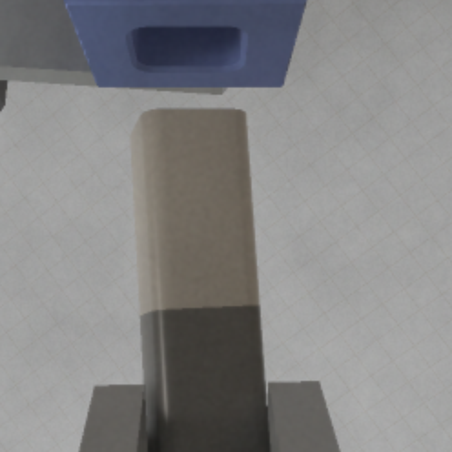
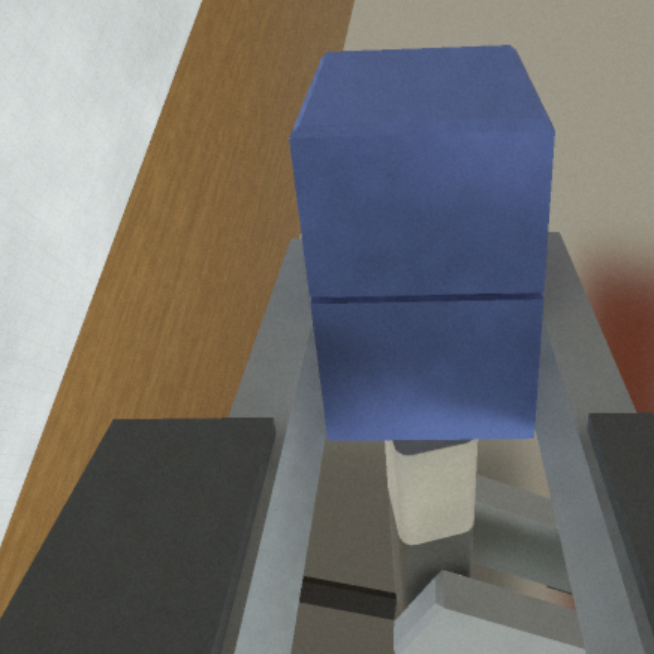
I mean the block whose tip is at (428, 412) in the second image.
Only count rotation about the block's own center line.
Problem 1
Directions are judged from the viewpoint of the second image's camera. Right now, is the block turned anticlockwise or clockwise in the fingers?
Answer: Anticlockwise
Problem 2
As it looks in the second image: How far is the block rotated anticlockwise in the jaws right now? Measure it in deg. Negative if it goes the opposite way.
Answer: 14
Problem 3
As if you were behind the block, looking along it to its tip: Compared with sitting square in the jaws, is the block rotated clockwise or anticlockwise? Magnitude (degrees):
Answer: 14° clockwise
